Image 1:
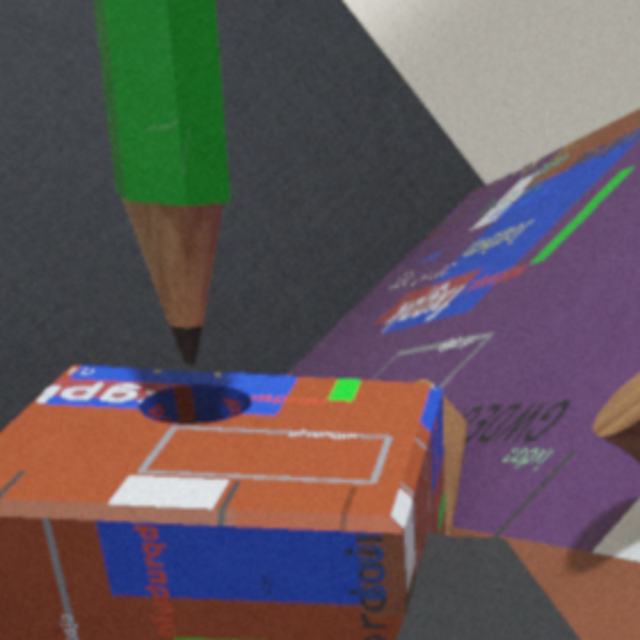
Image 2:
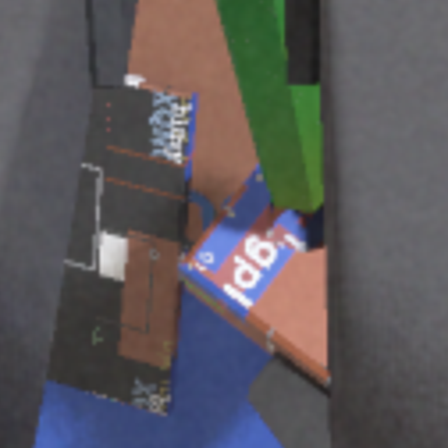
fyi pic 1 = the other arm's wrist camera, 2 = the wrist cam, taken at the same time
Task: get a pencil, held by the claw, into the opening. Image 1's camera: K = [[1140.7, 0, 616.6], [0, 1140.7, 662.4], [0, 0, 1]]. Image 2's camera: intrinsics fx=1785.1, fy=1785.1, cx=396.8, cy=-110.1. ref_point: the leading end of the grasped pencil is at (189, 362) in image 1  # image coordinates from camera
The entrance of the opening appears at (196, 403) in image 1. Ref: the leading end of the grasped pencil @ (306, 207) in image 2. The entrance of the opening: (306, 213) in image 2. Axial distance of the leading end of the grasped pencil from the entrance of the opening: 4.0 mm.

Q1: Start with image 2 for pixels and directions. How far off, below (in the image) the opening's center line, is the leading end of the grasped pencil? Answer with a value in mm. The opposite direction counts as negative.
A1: 0.0
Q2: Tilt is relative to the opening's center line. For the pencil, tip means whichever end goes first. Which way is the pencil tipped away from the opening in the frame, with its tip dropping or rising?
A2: dropping
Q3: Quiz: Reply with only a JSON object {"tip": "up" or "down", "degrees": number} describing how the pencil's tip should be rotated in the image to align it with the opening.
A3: {"tip": "up", "degrees": 4.1}
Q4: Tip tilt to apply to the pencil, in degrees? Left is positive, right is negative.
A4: +3.4°
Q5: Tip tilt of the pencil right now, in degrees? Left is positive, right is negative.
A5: -3.4°
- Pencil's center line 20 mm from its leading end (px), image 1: (166, 129)
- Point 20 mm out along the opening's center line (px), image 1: (162, 182)
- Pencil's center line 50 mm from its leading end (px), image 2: (280, 81)
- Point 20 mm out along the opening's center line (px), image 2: (306, 181)
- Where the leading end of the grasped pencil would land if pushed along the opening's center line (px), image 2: (306, 213)
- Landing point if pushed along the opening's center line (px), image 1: (196, 403)
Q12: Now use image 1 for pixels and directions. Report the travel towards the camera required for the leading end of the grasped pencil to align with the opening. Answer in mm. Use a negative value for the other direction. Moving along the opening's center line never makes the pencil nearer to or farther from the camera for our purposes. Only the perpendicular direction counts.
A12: 0.0
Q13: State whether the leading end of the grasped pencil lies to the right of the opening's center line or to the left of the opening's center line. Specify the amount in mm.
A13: 0.0 mm
